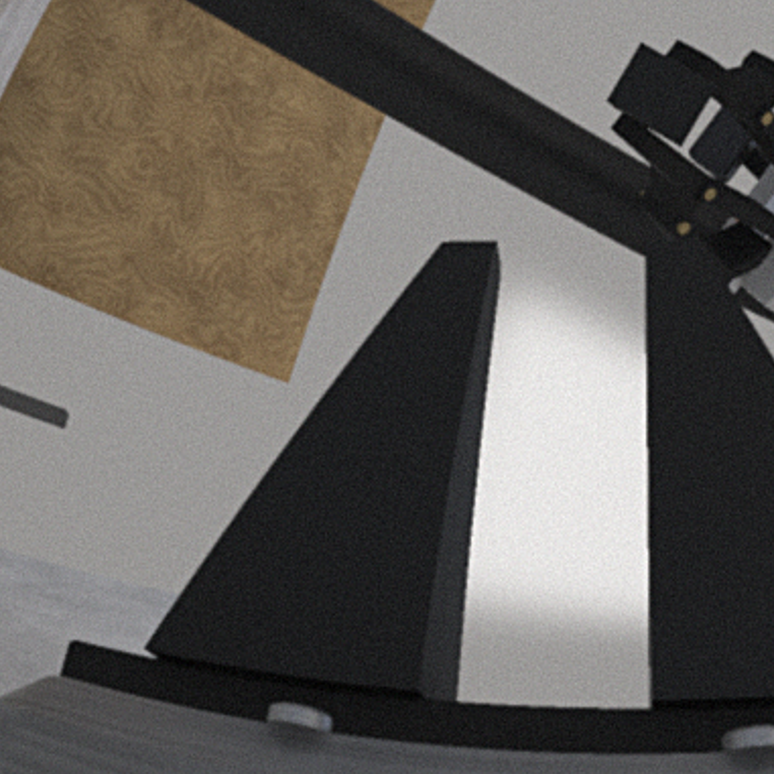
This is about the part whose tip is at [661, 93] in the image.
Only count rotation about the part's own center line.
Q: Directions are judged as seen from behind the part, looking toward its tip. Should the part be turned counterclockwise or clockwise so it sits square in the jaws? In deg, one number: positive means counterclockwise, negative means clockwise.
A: 6
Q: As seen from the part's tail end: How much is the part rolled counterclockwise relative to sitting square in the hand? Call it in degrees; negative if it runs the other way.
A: -6
